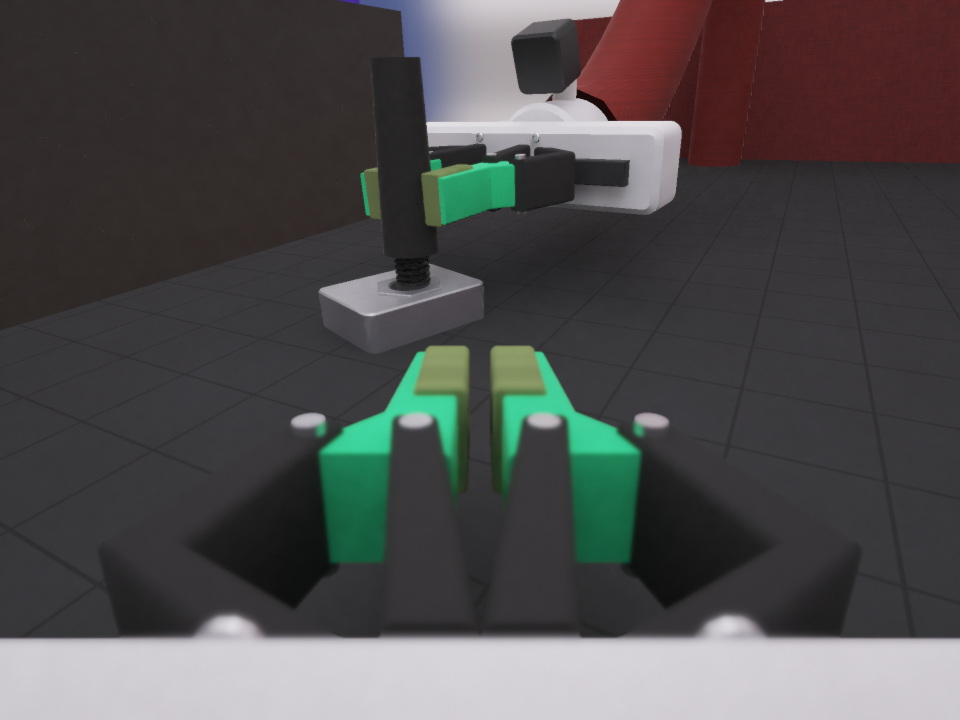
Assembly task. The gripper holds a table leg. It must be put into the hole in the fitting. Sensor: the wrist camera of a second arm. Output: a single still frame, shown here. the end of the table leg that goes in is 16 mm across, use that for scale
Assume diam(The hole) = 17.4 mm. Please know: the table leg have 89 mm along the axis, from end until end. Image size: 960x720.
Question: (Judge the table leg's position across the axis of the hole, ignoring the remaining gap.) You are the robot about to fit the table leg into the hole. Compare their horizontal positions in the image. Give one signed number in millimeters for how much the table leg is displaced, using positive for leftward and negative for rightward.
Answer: -2 mm
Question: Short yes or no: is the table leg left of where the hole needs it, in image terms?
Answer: No
